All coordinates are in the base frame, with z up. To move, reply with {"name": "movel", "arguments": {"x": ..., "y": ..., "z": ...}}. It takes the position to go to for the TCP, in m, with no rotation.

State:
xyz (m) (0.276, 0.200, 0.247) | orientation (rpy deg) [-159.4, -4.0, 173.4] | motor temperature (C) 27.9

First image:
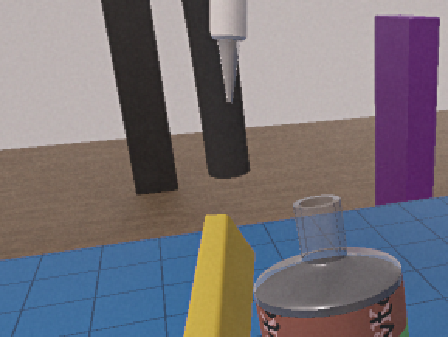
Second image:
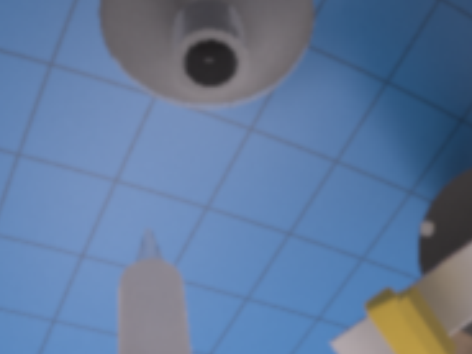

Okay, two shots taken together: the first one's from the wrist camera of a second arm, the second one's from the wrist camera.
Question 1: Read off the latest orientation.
[-159.4, -4.0, 173.4]

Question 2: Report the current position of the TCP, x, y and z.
(0.276, 0.200, 0.247)

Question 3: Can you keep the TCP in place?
{"name": "movel", "arguments": {"x": 0.276, "y": 0.200, "z": 0.247}}
